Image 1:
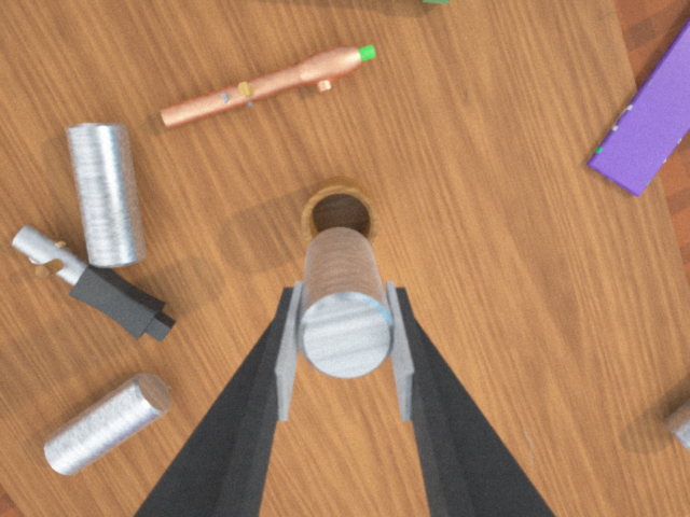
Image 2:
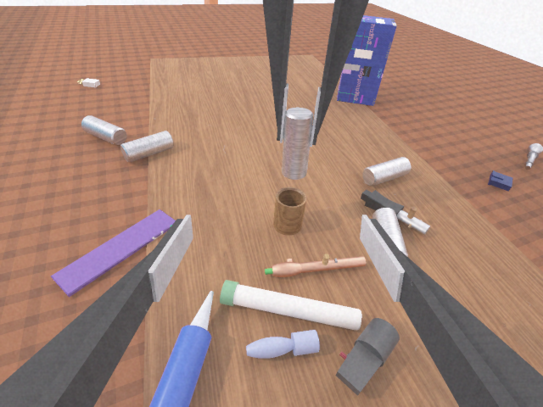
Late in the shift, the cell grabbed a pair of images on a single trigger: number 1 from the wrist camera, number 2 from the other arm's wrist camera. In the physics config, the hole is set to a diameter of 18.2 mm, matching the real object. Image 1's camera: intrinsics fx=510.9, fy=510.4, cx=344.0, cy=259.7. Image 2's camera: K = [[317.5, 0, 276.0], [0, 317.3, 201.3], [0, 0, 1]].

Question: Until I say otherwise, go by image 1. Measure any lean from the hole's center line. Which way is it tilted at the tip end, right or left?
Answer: left

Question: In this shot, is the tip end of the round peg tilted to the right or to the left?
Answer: It's tilted to the left.

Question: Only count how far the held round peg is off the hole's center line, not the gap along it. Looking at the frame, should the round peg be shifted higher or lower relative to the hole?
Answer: Higher

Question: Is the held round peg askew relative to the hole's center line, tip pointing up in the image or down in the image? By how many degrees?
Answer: up, 4°

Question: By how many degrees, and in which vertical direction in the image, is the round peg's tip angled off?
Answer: 4° up
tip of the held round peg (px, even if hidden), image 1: [339, 258]
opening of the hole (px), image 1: [339, 224]
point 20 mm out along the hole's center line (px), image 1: [339, 238]
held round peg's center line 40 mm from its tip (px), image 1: [345, 326]
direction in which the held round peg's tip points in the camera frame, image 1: [-0.04, -0.33, 0.94]
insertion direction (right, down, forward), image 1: [0.00, -0.25, 0.97]
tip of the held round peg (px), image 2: [294, 173]
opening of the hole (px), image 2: [291, 196]
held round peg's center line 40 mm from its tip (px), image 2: [298, 120]
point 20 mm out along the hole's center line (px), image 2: [294, 175]
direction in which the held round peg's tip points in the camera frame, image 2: [-0.04, 0.80, 0.60]
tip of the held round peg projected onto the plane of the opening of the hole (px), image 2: [291, 191]
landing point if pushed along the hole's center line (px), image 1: [340, 244]

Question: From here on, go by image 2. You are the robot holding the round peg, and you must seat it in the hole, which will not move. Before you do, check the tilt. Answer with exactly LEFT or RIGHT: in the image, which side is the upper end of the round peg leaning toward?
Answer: LEFT

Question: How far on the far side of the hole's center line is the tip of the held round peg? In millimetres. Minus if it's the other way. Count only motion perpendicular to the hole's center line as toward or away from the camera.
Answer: 6.1

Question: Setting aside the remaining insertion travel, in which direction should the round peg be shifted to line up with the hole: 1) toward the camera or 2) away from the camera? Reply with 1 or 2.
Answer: 1
